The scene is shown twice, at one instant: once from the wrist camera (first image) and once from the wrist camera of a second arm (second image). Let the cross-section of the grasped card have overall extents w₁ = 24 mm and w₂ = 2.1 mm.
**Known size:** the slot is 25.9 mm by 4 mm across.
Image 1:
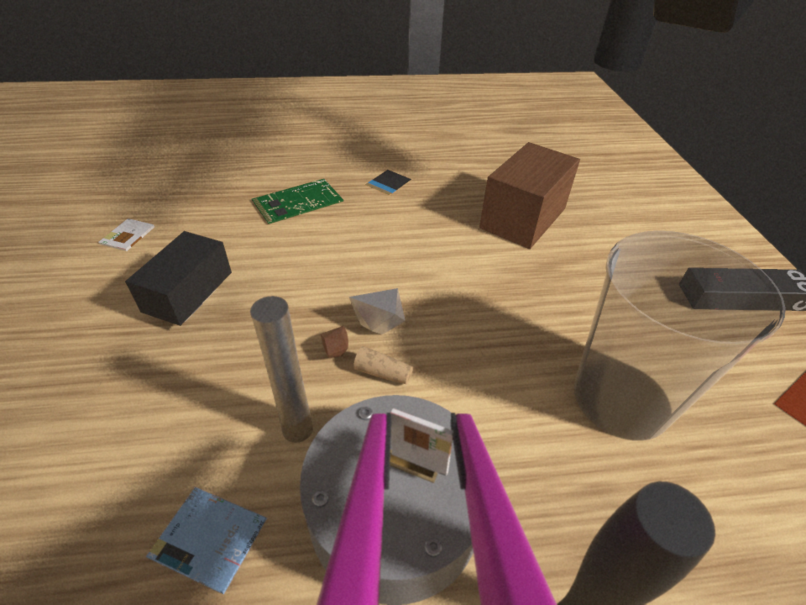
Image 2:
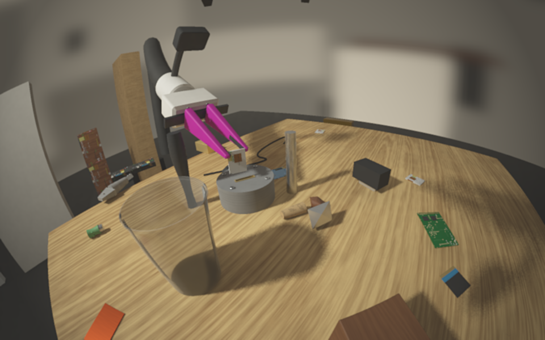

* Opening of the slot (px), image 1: (405, 462)
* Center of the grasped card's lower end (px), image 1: (419, 463)
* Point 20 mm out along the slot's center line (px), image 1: (407, 439)
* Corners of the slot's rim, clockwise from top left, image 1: (380, 448), (435, 469), (432, 478), (376, 456)
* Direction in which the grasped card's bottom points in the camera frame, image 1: [0.00, 0.71, 0.71]
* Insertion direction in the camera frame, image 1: [-0.03, 0.71, 0.71]
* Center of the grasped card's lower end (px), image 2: (238, 172)
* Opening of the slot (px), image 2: (244, 178)
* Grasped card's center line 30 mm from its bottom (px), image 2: (235, 151)
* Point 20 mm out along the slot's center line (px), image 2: (242, 164)
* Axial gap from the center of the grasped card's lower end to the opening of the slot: 9.7 mm
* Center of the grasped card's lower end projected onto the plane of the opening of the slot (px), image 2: (239, 178)
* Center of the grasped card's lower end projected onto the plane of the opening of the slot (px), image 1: (418, 474)
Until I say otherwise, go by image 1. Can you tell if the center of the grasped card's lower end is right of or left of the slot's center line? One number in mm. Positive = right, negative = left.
5.8
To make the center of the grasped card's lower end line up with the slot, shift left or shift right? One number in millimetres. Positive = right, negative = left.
-5.8
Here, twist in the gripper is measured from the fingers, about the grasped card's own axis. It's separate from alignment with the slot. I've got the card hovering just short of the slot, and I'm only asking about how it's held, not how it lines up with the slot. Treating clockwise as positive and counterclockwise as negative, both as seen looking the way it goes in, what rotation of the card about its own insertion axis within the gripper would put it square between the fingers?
-23°
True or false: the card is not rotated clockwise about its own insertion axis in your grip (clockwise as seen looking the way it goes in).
False
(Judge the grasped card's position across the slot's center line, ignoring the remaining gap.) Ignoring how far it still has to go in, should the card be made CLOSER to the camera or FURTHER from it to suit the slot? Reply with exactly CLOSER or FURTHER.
FURTHER
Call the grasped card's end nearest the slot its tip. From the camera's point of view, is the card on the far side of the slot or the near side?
The near side
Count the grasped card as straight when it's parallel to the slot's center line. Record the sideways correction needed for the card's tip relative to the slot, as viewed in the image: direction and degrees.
Left, 2°
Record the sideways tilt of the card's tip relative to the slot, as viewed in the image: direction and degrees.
Right, 2°
